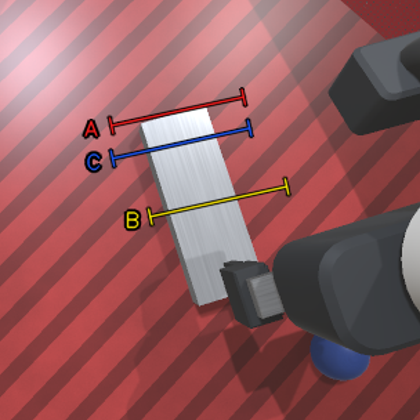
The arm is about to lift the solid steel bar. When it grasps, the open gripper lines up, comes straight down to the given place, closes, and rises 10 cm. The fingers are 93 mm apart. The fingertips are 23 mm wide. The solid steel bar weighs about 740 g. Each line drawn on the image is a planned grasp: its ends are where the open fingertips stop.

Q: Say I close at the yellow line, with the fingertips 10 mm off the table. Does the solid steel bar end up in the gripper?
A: Yes.
